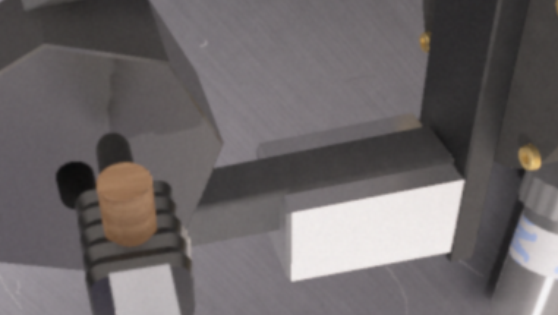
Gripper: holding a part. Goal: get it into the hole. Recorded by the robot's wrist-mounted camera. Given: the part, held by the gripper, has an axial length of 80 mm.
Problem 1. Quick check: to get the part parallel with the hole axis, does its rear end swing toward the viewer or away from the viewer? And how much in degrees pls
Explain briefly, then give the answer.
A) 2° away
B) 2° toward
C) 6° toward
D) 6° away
If it were straight, the part would be seen about 39° from end-on
It's seen about 41° from end-on
Its rear end leans 41 - 39 = 2° away from the viewer, so its tip points toward the viewer
Answer: B
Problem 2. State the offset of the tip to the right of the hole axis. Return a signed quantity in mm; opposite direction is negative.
7.6
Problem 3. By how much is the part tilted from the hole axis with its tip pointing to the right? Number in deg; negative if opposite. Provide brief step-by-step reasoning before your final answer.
Tip at (112, 152)
30 mm back along its center line: (138, 280)
If it were straight, that would be at (137, 276)
The difference has a component of 0.5 px to the right
At about 6.73 px/mm, that's 0.5 / 6.73 = 0.1 mm
Its rear end leans asin(0.1 / 30) = 0° that way
Answer: 0
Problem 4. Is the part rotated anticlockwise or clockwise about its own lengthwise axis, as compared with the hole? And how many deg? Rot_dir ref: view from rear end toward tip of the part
2° clockwise
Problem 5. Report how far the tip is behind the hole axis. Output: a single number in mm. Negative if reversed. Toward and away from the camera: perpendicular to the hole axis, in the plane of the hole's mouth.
-13.3
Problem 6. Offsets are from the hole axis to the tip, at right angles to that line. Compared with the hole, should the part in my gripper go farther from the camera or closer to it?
It should go farther from the camera.
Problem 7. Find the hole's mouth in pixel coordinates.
(77, 186)
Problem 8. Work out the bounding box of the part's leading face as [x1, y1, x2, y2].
[97, 132, 127, 170]
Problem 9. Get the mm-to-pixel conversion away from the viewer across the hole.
3.8
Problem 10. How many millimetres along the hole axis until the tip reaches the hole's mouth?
7.6 mm
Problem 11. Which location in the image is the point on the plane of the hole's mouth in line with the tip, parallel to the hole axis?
(107, 126)
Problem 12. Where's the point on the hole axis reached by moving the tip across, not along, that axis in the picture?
(80, 212)
